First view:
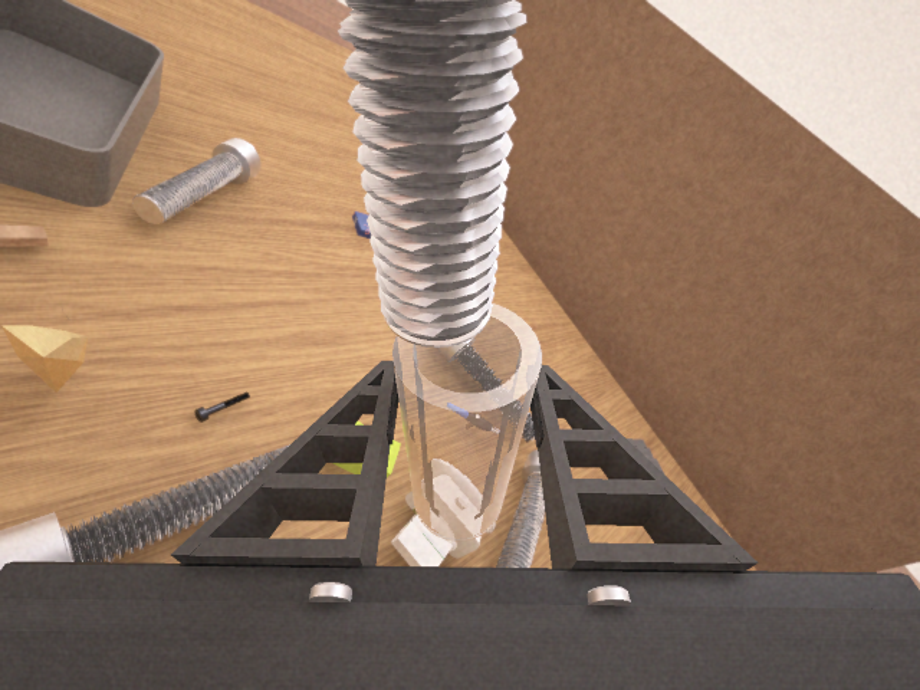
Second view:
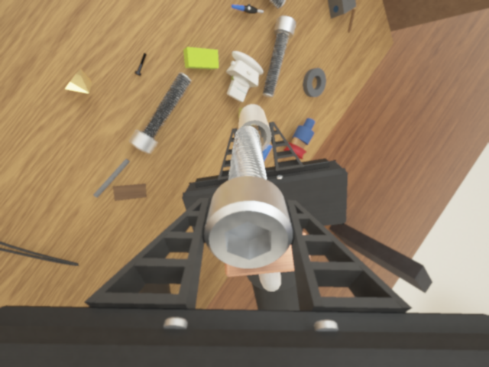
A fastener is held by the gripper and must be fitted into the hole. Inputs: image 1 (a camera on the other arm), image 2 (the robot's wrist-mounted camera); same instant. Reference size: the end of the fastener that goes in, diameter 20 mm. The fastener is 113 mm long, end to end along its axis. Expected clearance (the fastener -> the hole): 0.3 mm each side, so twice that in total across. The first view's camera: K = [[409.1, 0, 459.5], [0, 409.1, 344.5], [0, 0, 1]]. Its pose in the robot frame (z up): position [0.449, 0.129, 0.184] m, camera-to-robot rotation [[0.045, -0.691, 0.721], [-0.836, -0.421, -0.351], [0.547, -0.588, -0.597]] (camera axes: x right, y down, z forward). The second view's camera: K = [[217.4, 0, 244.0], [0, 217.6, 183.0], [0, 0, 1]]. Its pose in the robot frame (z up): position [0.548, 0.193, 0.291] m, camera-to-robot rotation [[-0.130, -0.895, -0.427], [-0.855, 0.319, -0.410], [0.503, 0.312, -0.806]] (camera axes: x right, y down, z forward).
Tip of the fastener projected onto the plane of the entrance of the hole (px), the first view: (437, 336)
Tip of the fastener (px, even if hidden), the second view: (247, 137)
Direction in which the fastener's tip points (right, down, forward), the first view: [-0.03, 0.67, 0.74]
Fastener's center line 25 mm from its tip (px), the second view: (247, 149)

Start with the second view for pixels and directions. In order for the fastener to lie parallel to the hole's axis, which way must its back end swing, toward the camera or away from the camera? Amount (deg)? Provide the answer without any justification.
0.0°
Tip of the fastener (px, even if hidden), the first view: (437, 309)
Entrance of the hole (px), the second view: (254, 137)
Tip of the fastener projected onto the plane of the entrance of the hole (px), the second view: (246, 135)
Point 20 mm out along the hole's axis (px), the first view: (472, 262)
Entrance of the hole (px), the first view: (467, 348)
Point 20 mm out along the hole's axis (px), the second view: (255, 145)
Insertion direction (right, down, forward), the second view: [0.01, -0.50, 0.87]

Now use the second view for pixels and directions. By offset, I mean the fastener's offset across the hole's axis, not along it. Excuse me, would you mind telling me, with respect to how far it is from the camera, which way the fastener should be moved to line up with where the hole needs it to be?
Farther from the camera

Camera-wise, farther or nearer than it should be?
Nearer

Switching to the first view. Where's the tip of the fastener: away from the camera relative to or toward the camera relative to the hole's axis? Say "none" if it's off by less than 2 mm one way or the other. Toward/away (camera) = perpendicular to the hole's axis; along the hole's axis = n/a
Away

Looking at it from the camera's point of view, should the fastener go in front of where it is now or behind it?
front
